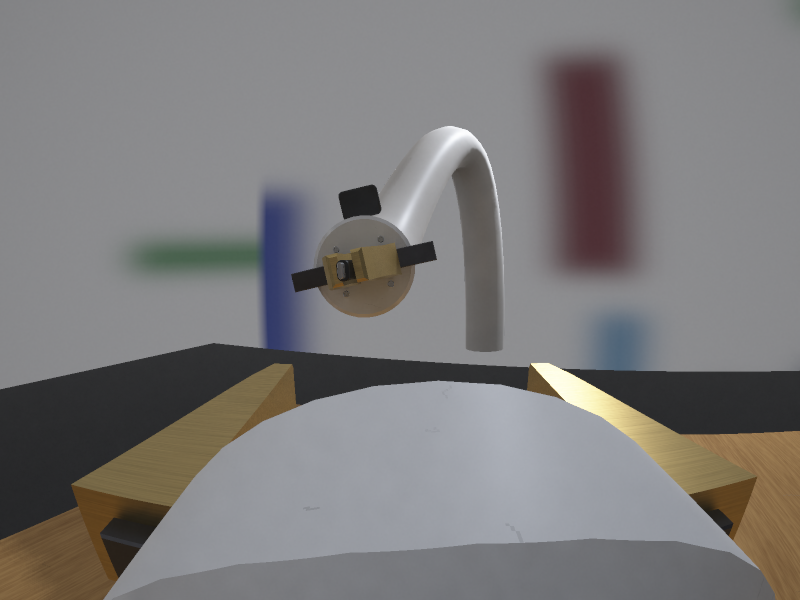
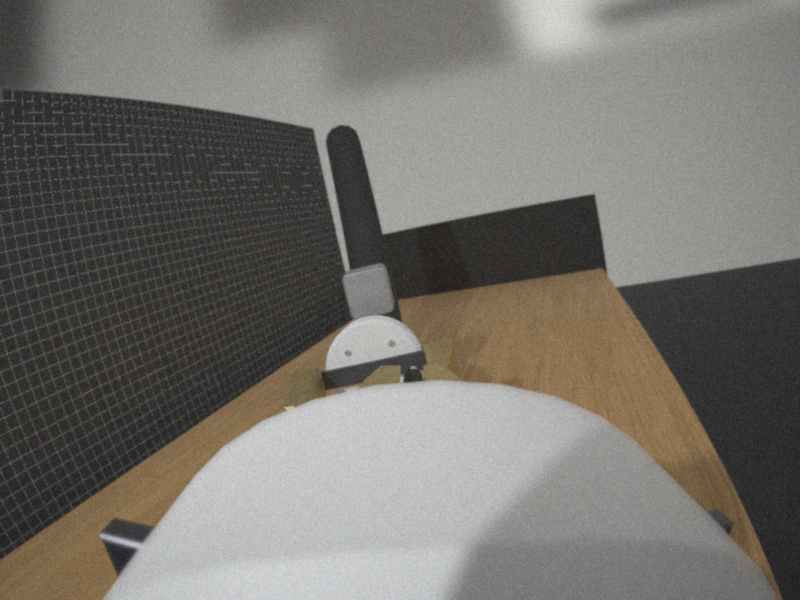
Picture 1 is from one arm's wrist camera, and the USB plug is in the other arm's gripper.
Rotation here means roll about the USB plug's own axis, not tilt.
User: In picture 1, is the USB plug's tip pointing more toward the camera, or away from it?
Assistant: toward
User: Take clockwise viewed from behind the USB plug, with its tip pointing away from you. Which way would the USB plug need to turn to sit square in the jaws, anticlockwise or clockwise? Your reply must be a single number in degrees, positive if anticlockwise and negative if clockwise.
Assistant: -8
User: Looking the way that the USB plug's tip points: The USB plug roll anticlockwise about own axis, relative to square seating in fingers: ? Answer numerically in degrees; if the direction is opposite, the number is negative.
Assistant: +8
